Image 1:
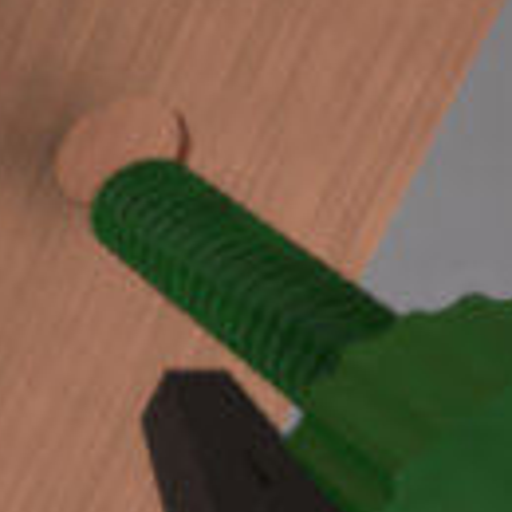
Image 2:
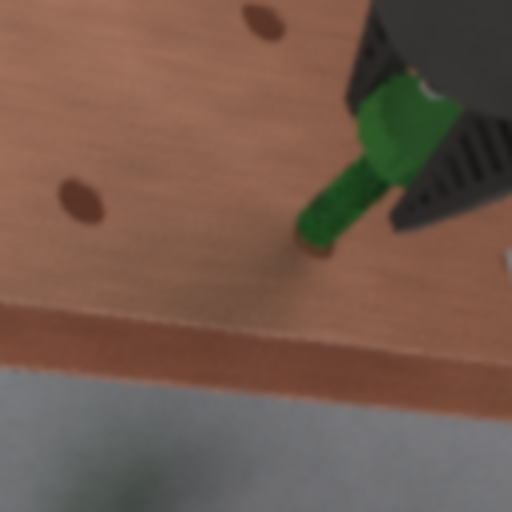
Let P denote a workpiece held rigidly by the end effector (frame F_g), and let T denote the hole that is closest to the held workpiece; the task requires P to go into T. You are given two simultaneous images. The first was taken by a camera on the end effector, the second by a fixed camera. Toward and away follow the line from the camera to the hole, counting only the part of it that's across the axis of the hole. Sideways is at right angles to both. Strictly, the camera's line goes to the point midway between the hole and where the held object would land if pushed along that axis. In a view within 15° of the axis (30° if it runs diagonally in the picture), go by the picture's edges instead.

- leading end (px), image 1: (142, 205)
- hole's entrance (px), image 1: (123, 156)
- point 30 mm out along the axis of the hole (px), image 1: (366, 343)
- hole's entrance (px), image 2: (315, 236)
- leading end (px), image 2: (313, 229)
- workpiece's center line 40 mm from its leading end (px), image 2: (421, 130)
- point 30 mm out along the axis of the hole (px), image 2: (392, 160)
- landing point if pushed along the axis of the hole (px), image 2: (304, 237)
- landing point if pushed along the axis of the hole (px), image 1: (119, 186)
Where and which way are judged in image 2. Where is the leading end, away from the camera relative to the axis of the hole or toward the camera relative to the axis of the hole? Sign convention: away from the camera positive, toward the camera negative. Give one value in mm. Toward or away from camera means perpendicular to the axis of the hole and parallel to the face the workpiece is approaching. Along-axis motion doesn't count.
-3
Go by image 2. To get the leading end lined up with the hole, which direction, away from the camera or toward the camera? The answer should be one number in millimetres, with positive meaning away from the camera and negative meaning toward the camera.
3
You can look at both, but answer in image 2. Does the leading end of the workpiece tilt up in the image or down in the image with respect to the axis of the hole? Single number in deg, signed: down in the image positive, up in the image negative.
-1
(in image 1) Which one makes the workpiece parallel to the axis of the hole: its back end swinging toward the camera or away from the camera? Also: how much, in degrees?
toward, 1°
